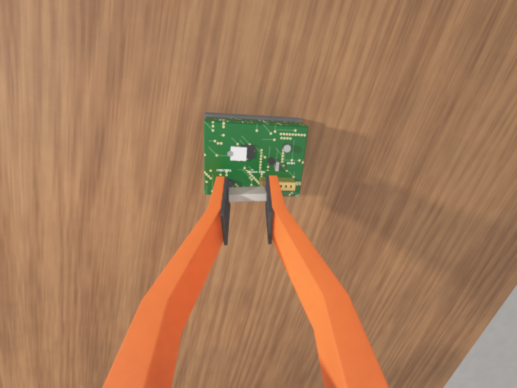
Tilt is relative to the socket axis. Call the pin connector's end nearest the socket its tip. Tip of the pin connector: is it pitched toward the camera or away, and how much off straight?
Away, 5°
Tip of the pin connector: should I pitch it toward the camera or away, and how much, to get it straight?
Toward, 5°
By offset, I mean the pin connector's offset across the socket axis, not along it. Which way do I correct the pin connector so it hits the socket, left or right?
right
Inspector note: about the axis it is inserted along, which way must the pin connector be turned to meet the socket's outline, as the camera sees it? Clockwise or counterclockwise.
clockwise
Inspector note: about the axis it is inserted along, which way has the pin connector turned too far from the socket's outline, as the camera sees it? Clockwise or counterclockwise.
counterclockwise
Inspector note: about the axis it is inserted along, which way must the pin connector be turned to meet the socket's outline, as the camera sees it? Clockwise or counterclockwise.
clockwise
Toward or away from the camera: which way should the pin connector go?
Away from the camera
